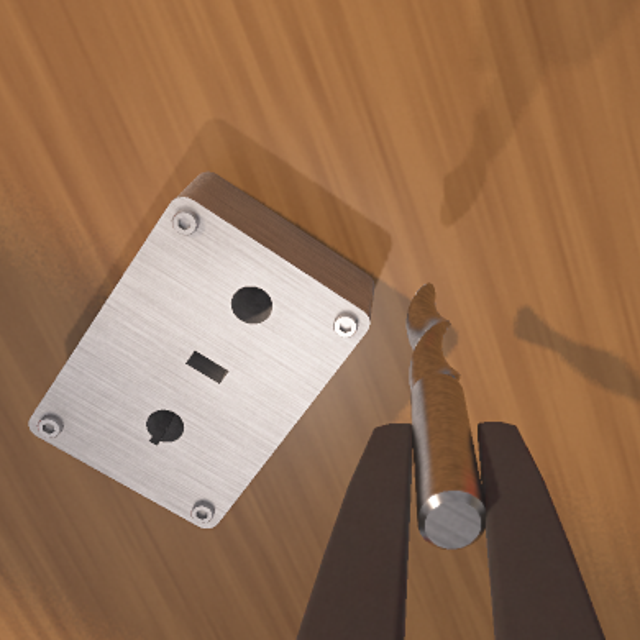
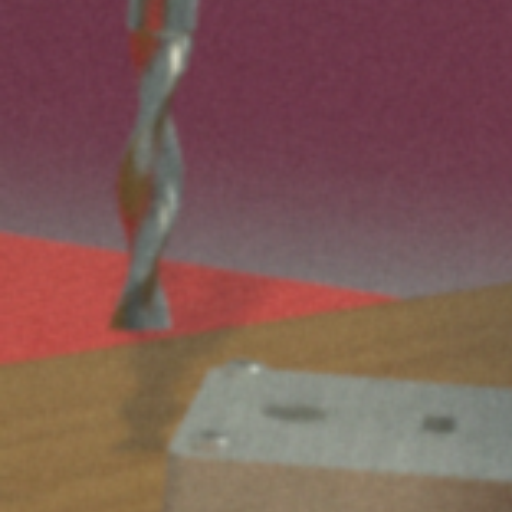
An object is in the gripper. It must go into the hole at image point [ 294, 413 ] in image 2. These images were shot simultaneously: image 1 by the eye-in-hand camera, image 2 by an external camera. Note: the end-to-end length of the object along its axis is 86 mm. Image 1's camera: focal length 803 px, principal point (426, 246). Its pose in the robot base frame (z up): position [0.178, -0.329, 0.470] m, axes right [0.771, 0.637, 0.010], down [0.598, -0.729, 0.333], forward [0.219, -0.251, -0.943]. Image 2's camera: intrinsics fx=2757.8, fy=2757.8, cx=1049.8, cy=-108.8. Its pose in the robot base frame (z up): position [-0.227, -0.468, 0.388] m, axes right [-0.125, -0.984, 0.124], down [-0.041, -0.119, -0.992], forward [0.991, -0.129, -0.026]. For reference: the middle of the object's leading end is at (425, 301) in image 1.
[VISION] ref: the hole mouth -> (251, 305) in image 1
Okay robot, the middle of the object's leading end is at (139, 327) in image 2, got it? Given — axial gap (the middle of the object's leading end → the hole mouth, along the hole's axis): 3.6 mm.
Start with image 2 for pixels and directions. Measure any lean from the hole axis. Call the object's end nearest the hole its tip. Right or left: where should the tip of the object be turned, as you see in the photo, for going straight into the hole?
left

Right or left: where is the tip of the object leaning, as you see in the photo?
right

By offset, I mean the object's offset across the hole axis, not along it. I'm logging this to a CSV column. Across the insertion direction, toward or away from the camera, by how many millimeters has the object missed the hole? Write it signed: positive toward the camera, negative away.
-36

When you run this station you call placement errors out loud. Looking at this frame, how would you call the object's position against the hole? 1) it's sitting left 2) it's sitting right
1

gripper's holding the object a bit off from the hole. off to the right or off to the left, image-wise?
to the left
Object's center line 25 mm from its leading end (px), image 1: (430, 344)
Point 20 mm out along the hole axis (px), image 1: (234, 340)
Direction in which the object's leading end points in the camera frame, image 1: [-0.05, -0.31, 0.95]
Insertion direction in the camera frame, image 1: [-0.01, -0.33, 0.94]
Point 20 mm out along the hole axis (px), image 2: (309, 282)
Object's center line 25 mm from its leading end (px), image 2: (150, 173)
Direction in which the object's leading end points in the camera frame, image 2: [-0.08, 1.00, 0.02]
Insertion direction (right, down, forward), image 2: [-0.12, 0.99, 0.03]
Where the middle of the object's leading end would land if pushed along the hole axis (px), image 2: (136, 350)
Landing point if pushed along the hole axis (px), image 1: (425, 295)

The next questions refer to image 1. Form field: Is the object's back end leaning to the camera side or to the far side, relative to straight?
The back end leans 2° to the camera side.

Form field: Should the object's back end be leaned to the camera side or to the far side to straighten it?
The back end should be leaned 2° to the far side.
